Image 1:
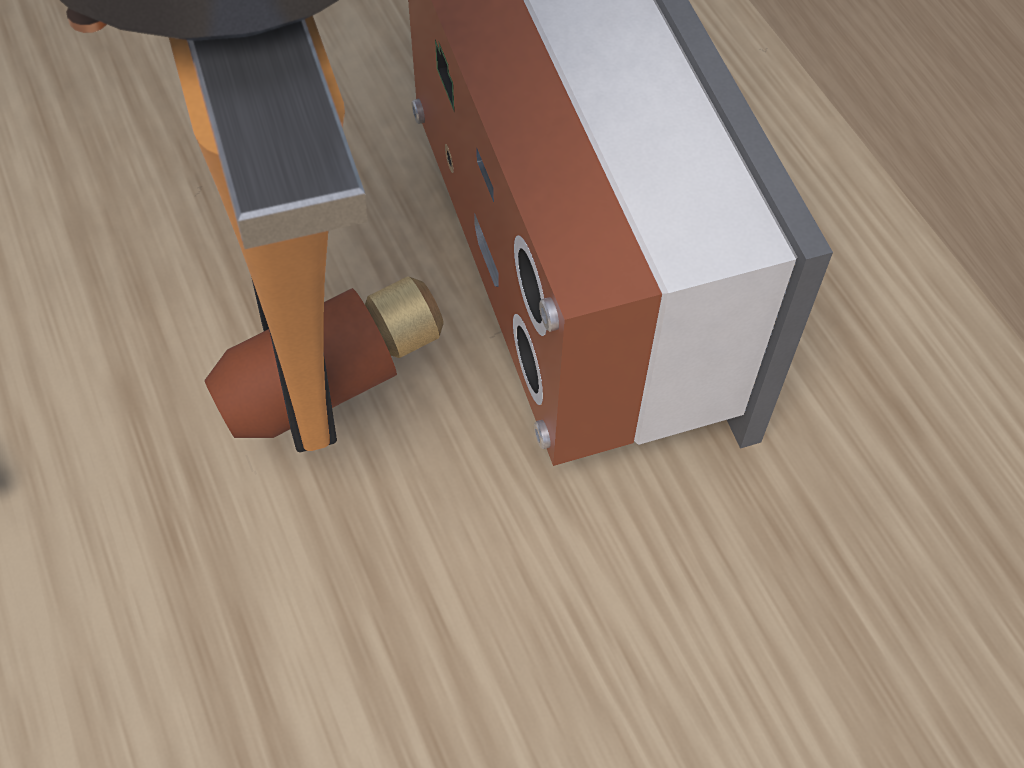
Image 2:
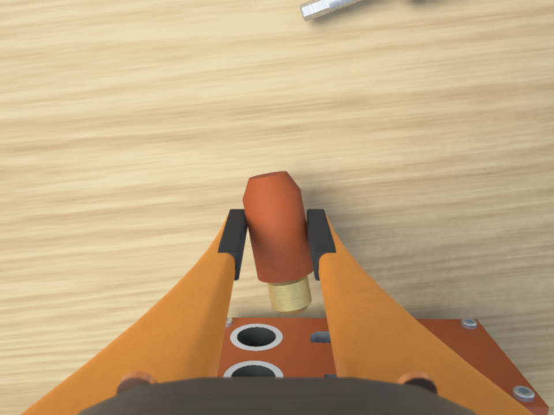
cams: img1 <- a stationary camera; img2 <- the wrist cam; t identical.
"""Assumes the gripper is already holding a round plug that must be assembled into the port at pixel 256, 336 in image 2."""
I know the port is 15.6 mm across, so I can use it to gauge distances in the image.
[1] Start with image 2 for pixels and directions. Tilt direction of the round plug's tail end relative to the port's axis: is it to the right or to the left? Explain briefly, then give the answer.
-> Tip at (292, 308)
50 mm back along its center line: (267, 174)
If it were straight, that would be at (295, 174)
The difference has a component of 27.2 px to the left
At about 2.9 px/mm, that's 27.2 / 2.9 = 9.4 mm
Its tail end leans asin(9.4 / 50) = 11° that way, so its tip points to the right
Final answer: left

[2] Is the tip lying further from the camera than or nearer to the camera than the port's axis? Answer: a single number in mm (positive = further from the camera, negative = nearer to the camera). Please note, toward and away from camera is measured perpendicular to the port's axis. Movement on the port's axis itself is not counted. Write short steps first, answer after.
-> Image 2: tip at (292, 308), port at (256, 336)
Image 1: tip at (432, 302), port at (527, 359)
Let g be the gap along the axis, d the offset away from image 2's camera, and s the offset to the right in image 2
s ≈ 13.7 mm
In image 2 it looks 9.6 mm out along the axis: 0.87 g + 0.49 d - 0.02 s = 9.6
In image 1 it looks -17.1 mm across the axis (down is positive): 0.52 d - 0.86 s = -17.1
Solving: g = 17.1 mm, d = -10.2 mm
Final answer: -10.2

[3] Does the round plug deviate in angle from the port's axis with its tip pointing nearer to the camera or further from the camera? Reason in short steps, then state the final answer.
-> If it were straight, the round plug would be seen about 63° from end-on
It's seen about 69° from end-on
Its tail end leans 69 - 63 = 6° further from the camera, so its tip points nearer to the camera
Final answer: nearer
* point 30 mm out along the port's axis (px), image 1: (395, 395)
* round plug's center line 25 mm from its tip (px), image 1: (327, 355)
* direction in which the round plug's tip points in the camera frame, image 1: [0.87, -0.45, 0.18]
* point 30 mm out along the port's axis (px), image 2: (256, 265)
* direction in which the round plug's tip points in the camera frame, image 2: [0.18, 0.97, 0.16]
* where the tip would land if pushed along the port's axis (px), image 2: (292, 351)
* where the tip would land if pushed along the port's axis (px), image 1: (508, 283)

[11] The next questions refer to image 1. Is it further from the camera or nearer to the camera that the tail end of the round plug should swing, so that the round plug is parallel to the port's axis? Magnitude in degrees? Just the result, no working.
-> 1° further

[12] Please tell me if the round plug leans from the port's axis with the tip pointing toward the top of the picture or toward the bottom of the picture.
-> up

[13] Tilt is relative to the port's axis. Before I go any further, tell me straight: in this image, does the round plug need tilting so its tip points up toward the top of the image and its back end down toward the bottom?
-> No
